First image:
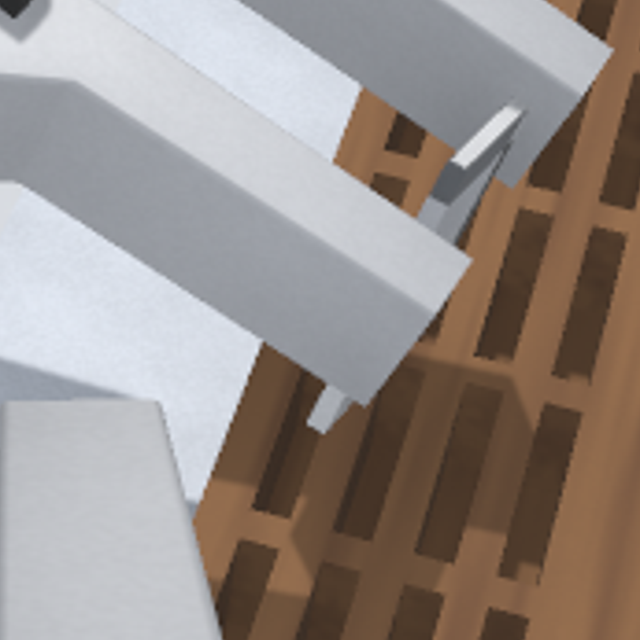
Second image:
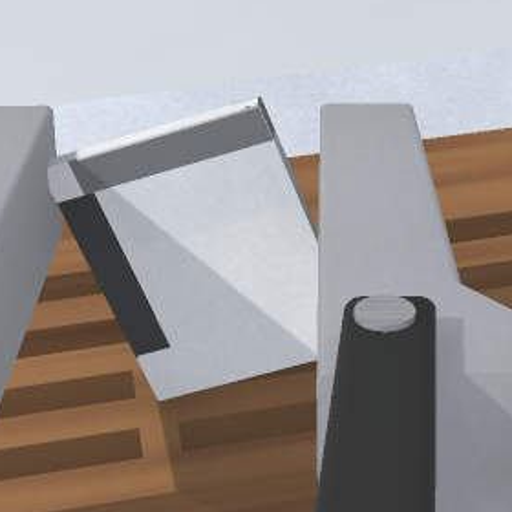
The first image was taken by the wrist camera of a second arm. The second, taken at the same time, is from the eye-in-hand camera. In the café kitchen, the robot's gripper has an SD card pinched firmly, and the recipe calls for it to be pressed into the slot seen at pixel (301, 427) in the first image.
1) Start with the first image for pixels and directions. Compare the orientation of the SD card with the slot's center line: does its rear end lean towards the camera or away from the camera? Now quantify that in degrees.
away, 16 deg
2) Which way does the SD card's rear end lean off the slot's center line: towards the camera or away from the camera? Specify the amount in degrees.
away, 16 deg
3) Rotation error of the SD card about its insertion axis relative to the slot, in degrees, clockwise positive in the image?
+11
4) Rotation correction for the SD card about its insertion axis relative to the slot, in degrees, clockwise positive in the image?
-11
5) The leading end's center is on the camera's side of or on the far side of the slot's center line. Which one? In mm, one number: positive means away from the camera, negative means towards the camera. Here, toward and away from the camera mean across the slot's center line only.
2.9
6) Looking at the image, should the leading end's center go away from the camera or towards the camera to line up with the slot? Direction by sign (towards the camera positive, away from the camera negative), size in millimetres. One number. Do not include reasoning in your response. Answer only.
2.9
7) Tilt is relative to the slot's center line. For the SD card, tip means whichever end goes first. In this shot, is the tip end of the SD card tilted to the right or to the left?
It's tilted to the left.
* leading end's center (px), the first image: [352, 388]
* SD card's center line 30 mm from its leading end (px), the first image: [483, 147]
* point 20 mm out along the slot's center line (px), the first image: [327, 286]
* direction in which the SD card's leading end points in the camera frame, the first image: [-0.36, 0.79, 0.49]
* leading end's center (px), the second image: [260, 370]
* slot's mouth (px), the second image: [297, 418]
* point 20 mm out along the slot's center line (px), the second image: [293, 292]
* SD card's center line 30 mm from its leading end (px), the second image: [156, 149]
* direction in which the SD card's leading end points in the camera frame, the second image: [0.34, 0.83, 0.43]
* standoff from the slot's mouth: 4.2 mm
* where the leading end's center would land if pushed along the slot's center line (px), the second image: [261, 394]
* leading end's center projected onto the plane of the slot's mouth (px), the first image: [347, 416]
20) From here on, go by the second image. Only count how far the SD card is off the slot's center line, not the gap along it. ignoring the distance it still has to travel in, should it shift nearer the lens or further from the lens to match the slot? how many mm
nearer the lens, 3.6 mm
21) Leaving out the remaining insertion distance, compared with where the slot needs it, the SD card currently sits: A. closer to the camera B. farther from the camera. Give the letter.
B
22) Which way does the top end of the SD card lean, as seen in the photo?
Left
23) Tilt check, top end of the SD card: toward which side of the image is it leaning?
Left
